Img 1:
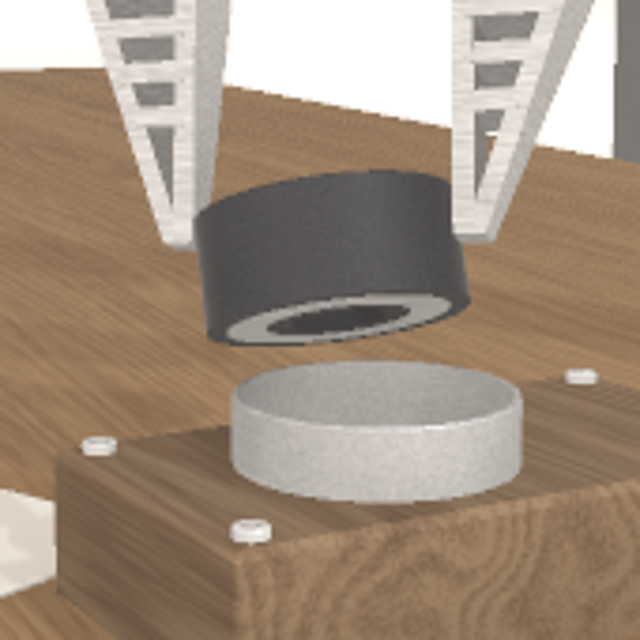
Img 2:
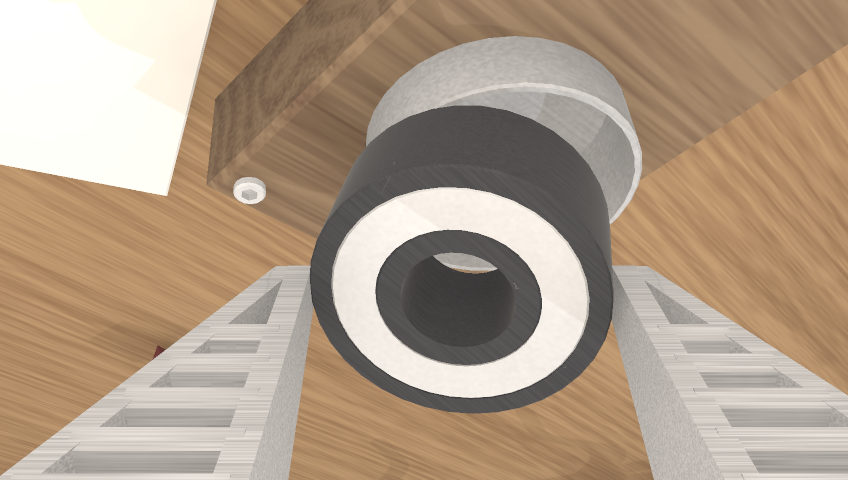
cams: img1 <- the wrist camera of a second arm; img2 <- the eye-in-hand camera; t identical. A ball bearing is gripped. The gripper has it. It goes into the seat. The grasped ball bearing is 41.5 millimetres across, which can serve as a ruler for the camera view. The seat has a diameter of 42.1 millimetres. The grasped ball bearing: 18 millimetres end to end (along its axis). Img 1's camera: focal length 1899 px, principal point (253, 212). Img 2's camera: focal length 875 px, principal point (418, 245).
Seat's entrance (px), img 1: (376, 391)
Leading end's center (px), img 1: (338, 320)
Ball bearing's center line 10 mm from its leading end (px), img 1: (330, 258)
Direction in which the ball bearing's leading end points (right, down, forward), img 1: [0.12, 0.96, -0.23]
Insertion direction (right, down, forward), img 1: [0.00, 0.99, 0.14]
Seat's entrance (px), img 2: (505, 189)
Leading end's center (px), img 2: (471, 230)
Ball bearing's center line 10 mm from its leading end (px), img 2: (464, 267)
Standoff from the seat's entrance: 1.03 cm
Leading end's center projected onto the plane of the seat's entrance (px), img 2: (464, 181)
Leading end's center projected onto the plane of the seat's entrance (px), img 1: (338, 384)
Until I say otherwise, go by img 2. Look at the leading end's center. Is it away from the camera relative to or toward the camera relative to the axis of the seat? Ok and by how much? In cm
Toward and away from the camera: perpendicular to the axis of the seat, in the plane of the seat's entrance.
0.36 cm toward
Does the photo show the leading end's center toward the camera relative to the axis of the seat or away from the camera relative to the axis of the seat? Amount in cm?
0.36 cm toward
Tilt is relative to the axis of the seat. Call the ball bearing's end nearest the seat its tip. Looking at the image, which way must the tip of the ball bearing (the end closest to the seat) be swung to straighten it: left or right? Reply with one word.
left
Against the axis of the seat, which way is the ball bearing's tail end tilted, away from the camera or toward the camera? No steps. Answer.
Toward
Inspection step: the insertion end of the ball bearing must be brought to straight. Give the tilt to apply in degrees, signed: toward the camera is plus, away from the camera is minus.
21°
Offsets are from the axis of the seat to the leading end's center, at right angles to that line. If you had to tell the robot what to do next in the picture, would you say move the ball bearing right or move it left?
I'd say move it right.
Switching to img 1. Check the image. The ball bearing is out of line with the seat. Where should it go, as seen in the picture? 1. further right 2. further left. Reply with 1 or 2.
1
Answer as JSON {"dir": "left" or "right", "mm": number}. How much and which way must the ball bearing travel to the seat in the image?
{"dir": "right", "mm": 5.9}
